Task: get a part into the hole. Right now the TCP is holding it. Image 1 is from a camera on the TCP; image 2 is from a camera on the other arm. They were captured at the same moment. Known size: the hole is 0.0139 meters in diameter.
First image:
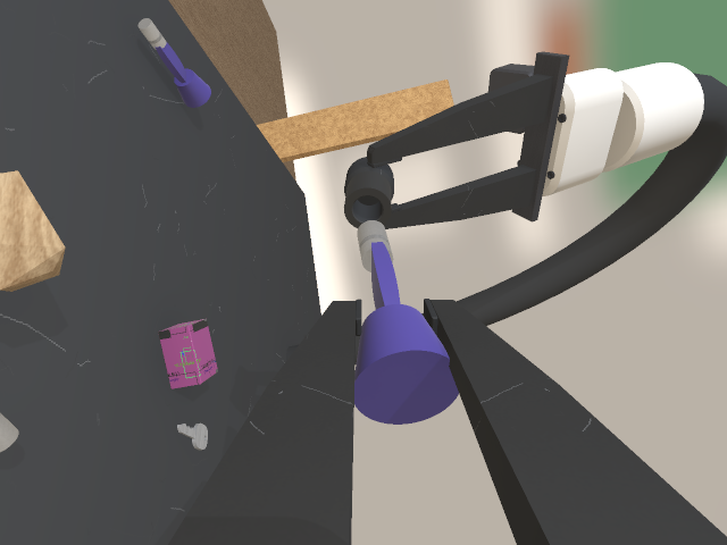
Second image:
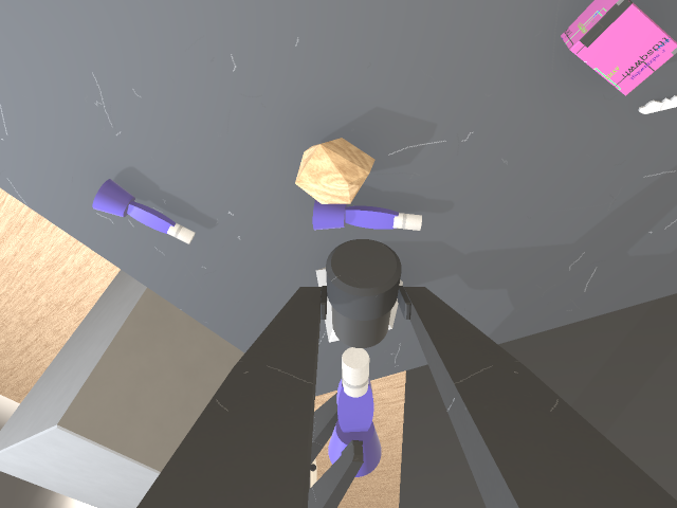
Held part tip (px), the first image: (371, 232)
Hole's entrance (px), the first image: (367, 210)
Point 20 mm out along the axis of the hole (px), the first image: (366, 231)
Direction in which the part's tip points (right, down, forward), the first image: [-0.09, -0.58, 0.81]
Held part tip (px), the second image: (355, 357)
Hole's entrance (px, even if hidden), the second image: (360, 323)
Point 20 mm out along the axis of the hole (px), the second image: (359, 348)
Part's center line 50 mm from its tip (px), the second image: (355, 417)
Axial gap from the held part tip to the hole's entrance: 23.5 mm
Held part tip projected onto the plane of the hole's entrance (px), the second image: (356, 328)
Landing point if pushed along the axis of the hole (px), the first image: (372, 206)
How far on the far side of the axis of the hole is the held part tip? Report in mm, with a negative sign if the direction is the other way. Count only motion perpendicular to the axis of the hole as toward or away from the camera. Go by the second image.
-2.5
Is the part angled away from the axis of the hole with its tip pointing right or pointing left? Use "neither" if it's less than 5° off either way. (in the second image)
neither
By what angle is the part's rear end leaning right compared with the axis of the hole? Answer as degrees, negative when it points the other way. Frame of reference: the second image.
1
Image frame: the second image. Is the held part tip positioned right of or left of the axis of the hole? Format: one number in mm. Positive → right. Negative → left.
-1.3
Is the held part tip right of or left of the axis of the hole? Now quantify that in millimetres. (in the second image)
Left, 1.3 mm
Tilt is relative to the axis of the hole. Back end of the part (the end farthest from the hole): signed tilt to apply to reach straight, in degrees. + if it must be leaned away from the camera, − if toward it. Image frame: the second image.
8°
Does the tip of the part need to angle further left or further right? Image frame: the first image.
Further right
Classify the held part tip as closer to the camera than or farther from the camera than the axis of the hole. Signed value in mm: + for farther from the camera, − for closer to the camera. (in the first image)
-1.7
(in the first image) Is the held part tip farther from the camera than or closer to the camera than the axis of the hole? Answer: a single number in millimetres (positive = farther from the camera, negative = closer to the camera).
-1.7
